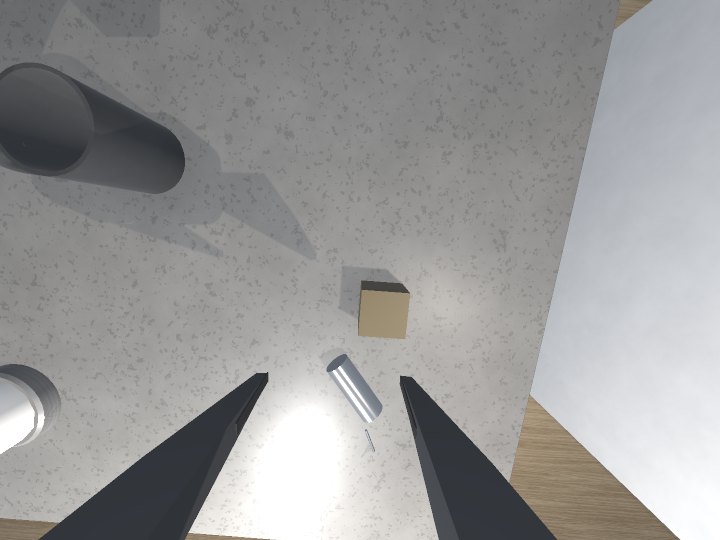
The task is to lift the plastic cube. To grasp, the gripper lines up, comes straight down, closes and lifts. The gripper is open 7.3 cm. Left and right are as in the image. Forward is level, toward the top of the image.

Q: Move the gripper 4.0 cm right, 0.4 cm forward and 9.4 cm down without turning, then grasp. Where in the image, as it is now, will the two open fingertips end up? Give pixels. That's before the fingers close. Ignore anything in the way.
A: (346, 314) and (427, 317)

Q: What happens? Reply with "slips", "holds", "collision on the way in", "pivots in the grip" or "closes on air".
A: closes on air

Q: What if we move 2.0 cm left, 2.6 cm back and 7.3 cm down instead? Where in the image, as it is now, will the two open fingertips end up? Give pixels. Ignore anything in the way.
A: (275, 357) and (362, 359)

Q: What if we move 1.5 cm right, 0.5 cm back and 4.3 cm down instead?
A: (309, 350) and (411, 352)

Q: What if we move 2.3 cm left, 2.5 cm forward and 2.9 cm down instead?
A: (245, 316) and (358, 319)

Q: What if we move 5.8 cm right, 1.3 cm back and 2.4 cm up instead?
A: (376, 428) and (528, 431)
